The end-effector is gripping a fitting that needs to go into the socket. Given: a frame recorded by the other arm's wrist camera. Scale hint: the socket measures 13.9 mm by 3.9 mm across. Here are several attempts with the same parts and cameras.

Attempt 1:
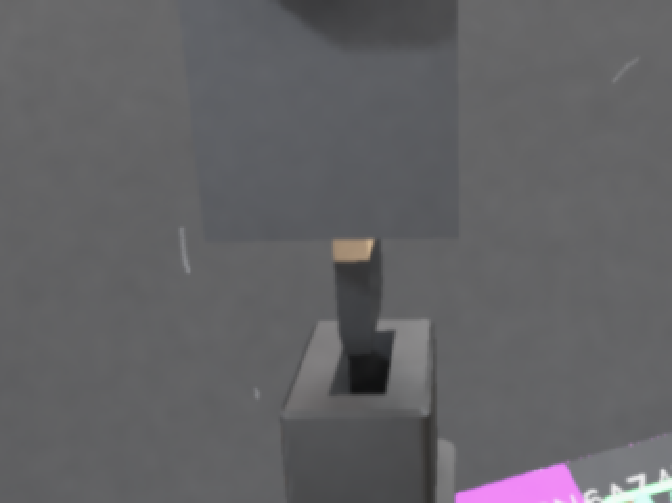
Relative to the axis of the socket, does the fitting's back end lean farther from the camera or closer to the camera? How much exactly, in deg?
0°
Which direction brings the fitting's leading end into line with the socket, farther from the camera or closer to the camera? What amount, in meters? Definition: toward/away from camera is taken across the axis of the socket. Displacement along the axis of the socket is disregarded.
0.000 m
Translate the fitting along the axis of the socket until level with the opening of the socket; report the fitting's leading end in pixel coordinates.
(364, 360)
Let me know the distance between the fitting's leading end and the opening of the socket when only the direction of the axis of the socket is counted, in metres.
0.002

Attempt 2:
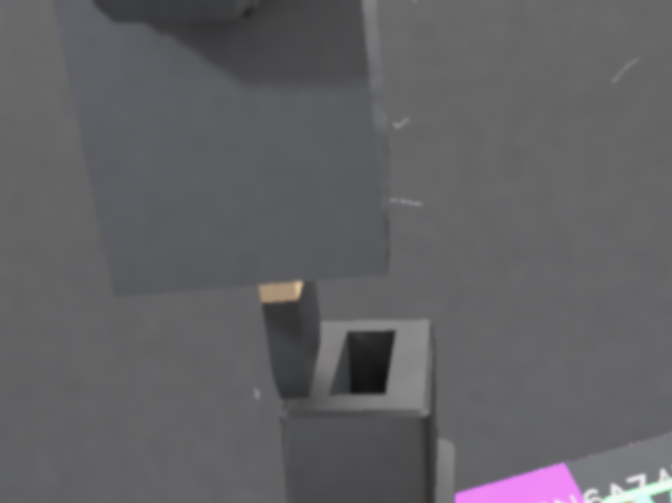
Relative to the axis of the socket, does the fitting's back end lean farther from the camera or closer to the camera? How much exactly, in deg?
0°
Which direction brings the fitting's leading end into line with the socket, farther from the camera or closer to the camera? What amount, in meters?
0.005 m farther
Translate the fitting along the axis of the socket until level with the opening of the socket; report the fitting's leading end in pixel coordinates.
(303, 387)
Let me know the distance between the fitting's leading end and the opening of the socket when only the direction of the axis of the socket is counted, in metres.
0.001

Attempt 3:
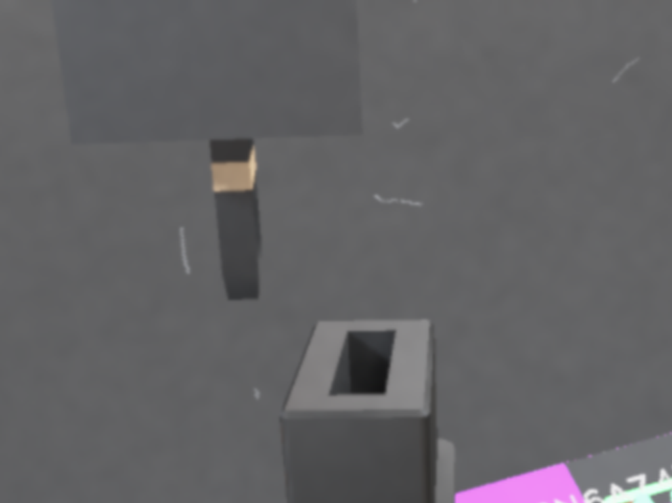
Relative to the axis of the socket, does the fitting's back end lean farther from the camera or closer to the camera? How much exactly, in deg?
4° farther
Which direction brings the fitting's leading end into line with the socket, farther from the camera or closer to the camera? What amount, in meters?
0.004 m farther
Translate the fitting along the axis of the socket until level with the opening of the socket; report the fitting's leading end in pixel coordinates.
(255, 387)
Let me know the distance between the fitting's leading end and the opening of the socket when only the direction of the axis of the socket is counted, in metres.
0.007

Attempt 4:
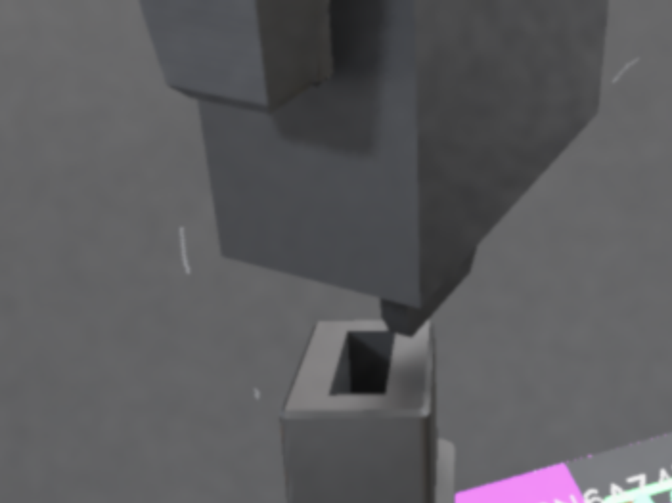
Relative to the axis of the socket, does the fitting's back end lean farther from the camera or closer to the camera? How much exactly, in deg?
16° closer
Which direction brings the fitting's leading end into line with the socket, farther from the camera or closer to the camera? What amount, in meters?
0.006 m closer
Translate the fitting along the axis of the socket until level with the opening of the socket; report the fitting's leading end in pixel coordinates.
(432, 332)
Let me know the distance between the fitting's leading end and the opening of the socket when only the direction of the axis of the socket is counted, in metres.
0.003

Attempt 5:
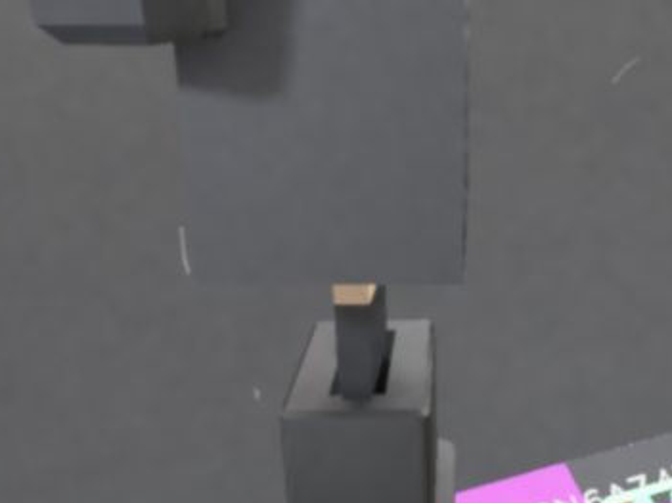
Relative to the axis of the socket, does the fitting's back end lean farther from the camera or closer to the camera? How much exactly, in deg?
2° farther
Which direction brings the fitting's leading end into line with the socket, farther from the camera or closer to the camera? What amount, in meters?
0.004 m farther
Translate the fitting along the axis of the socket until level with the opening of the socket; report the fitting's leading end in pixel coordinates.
(365, 379)
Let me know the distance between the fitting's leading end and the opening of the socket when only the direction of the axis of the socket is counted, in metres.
0.000

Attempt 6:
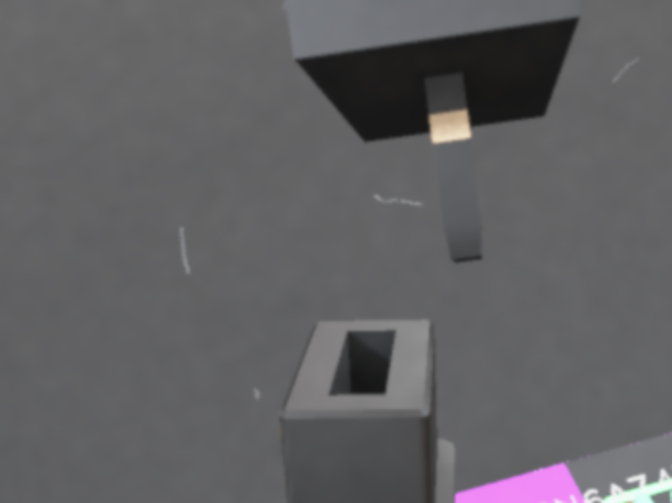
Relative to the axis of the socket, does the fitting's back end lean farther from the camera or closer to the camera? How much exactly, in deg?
16° farther
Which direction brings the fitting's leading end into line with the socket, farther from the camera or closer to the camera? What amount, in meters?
0.006 m farther
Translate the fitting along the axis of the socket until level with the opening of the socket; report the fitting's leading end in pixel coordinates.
(468, 388)
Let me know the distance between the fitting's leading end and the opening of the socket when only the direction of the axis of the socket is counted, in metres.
0.009
